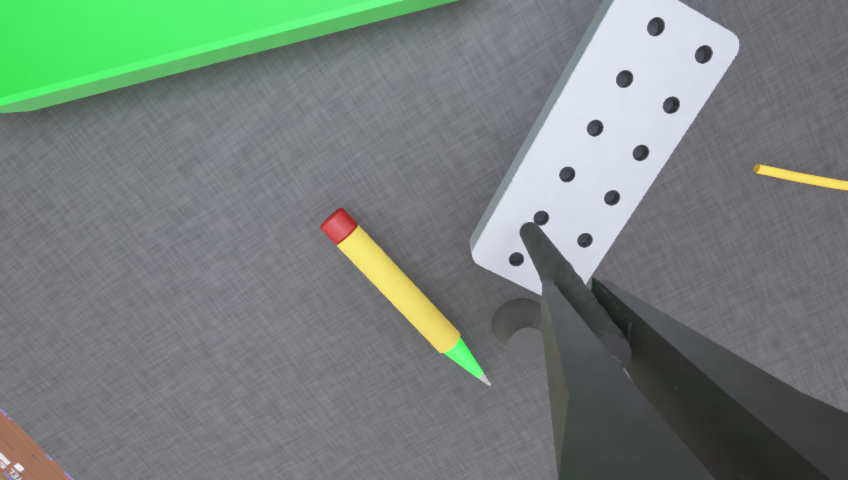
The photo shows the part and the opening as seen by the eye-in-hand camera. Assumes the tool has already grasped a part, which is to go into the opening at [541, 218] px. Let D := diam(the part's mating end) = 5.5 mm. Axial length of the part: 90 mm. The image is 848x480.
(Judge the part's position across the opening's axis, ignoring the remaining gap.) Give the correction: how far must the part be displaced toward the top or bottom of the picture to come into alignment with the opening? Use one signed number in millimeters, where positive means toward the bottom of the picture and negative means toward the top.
+3.3 mm
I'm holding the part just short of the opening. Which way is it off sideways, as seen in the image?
Left.
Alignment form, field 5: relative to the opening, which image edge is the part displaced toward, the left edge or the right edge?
Left edge
